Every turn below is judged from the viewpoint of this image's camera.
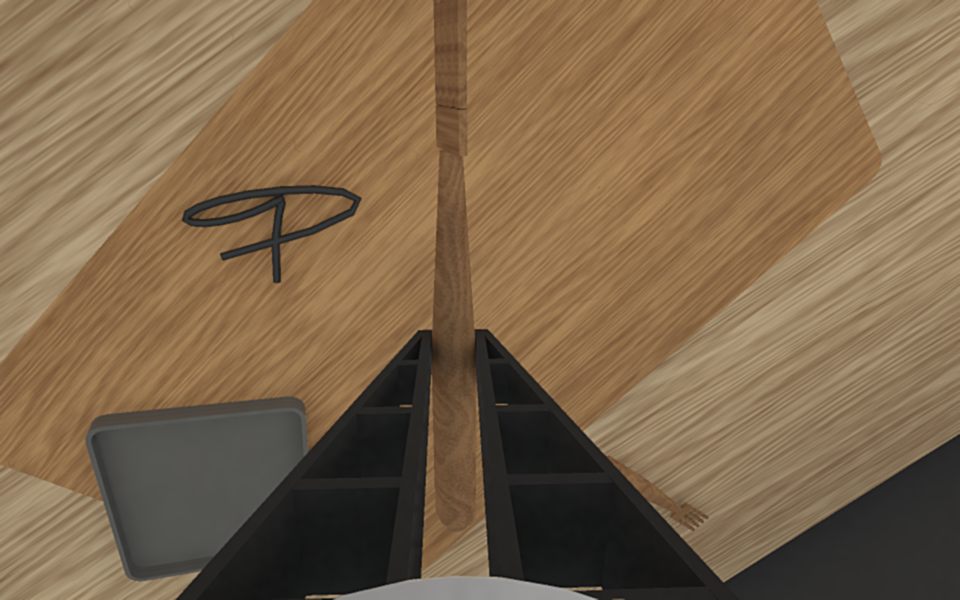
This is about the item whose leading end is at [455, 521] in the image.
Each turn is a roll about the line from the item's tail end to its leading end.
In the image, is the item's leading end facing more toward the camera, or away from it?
away
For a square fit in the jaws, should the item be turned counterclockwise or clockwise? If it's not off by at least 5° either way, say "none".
clockwise
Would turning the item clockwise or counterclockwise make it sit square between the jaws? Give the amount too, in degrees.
clockwise, 17°
